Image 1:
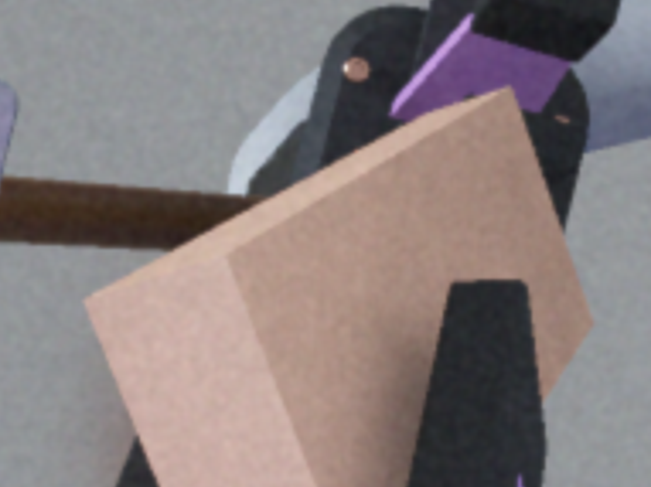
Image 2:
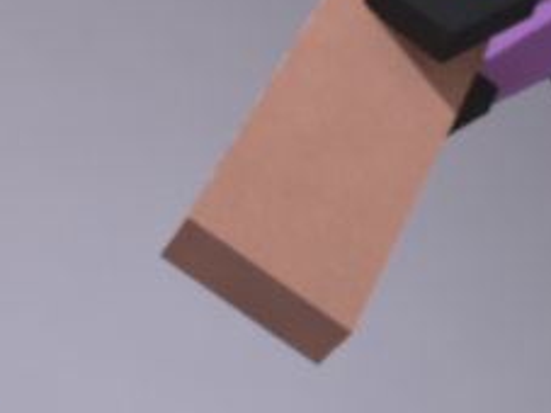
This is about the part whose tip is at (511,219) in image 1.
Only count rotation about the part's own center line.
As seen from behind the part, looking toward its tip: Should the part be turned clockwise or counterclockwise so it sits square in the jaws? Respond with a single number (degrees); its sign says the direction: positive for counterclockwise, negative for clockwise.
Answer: -16
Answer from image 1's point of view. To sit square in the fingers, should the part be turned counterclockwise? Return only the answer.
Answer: No
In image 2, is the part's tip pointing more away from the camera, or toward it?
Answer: Toward
